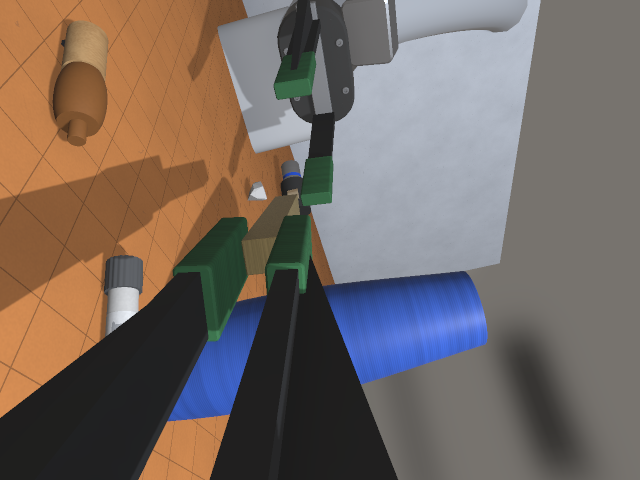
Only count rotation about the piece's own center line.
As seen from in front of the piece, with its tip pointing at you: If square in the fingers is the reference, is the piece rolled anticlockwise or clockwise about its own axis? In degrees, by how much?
Clockwise, 5°
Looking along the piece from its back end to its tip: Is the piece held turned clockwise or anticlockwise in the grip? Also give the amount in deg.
Anticlockwise, 5°
